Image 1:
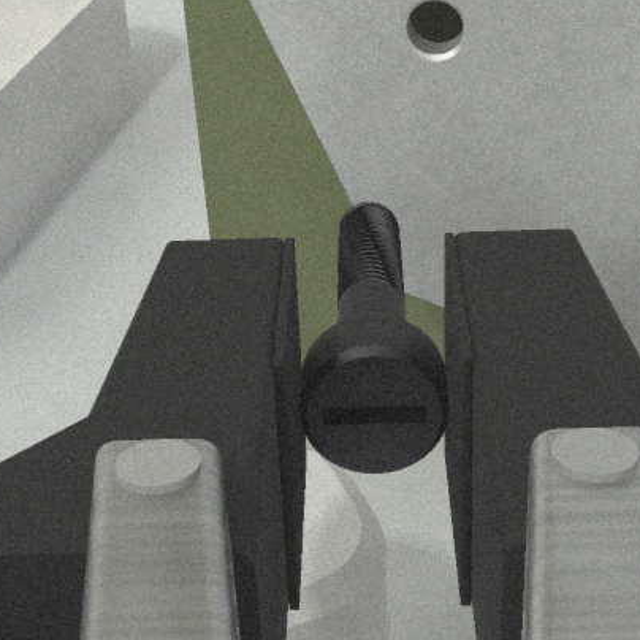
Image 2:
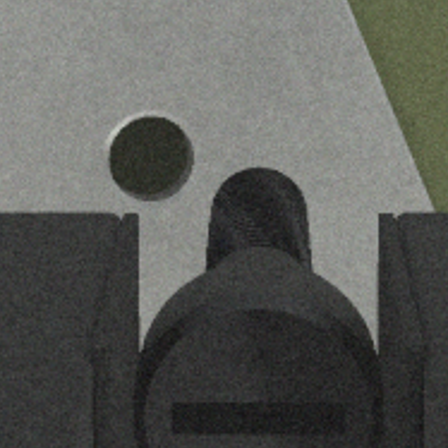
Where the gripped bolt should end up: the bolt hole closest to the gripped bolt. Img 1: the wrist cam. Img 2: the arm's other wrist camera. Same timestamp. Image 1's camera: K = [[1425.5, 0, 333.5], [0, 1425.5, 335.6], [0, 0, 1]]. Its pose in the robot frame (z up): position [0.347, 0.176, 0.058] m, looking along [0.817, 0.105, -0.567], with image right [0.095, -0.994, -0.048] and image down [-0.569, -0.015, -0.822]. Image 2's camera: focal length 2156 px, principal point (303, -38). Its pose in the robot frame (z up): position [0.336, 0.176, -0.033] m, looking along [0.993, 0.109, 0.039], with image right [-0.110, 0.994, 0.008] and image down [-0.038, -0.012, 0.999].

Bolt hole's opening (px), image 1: (434, 29)
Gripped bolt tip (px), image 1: (369, 228)
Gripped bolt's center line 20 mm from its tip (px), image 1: (371, 324)
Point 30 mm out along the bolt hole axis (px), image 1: (403, 143)
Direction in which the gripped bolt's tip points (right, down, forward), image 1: [0.01, -0.47, 0.88]
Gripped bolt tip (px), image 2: (258, 212)
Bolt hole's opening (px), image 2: (152, 159)
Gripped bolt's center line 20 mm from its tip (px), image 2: (258, 315)
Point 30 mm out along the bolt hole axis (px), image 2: (201, 216)
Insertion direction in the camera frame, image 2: [-0.18, -0.04, 0.98]
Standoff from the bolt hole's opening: 43.7 mm
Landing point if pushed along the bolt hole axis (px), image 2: (172, 130)
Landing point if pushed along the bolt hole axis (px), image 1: (420, 47)
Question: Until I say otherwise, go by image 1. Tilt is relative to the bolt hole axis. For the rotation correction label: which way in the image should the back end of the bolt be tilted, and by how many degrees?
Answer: Left, 7°
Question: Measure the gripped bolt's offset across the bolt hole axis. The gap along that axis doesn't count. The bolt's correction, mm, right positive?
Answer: 1.0 mm
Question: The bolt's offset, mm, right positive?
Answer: -1.0 mm
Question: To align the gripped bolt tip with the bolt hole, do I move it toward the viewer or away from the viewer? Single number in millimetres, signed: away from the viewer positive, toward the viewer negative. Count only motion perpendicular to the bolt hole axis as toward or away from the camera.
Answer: -2.7
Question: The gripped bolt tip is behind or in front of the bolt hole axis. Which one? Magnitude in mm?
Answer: 2.7 mm behind
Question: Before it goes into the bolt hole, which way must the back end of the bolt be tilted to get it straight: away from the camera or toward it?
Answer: The back end must be tilted 9° away from the camera.
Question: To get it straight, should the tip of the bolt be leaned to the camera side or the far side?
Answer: Lean it 9° to the camera side.
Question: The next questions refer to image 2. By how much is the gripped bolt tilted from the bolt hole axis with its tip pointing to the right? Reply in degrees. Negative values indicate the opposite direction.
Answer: 9
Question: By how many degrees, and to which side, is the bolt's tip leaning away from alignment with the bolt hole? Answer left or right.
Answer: 9 degrees, right
